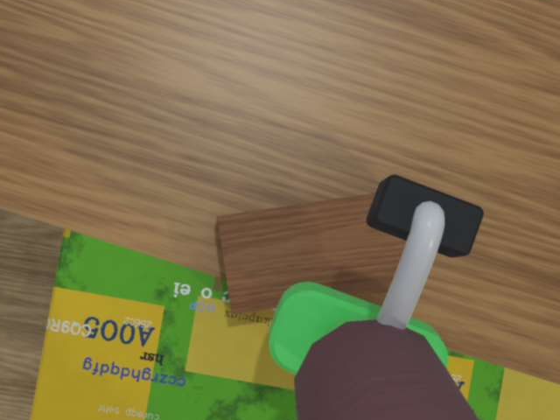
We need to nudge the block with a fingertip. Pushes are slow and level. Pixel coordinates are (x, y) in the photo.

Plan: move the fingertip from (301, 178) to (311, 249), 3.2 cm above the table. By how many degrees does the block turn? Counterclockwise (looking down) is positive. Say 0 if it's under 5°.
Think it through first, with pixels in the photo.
In the photo, it goes mostly down.
The center of mass is at (311, 251).
The push's line passes through the center of mass.
Pushing down, through the center of mass, slides it with almost no turn.
Answer: 0
